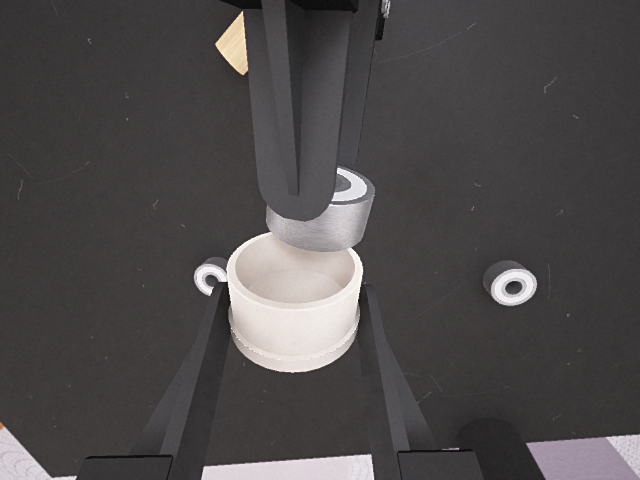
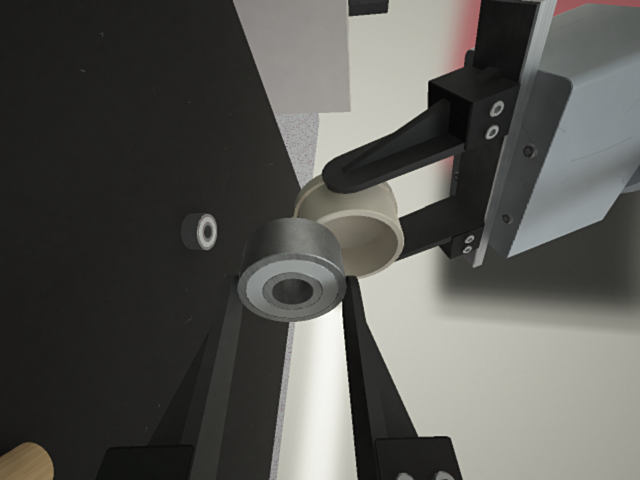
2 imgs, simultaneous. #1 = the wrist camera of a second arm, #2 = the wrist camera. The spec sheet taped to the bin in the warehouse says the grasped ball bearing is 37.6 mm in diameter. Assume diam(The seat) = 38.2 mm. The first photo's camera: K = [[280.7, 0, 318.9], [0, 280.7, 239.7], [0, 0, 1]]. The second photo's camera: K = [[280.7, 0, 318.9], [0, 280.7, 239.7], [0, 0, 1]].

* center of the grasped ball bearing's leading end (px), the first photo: [315, 222]
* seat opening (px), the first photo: [296, 261]
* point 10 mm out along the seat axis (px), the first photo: [296, 234]
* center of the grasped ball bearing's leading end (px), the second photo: [293, 256]
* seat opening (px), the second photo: [349, 250]
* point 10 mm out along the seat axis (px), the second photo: [352, 270]
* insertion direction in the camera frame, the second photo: [-0.04, -0.74, 0.68]
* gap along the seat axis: 3.0 mm
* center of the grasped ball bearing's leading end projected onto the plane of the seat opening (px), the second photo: [293, 250]
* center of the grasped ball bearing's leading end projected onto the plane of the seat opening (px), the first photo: [315, 229]

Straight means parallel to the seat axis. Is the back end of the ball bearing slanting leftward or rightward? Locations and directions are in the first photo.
It slants rightward.

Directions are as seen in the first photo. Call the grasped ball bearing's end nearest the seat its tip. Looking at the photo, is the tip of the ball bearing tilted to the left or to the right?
To the left.

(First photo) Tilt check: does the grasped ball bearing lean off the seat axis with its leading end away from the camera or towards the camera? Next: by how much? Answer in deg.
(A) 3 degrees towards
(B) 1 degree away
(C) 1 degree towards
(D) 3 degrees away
D

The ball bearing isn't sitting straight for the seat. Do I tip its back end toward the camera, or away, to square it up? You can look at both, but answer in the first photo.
Away

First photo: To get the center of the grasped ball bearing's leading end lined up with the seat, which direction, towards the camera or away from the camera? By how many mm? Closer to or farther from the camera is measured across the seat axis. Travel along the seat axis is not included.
towards, 21.8 mm

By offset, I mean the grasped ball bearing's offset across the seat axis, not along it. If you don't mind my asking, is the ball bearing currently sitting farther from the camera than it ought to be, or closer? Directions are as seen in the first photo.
farther

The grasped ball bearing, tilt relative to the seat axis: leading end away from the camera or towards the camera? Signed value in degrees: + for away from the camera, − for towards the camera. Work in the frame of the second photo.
6
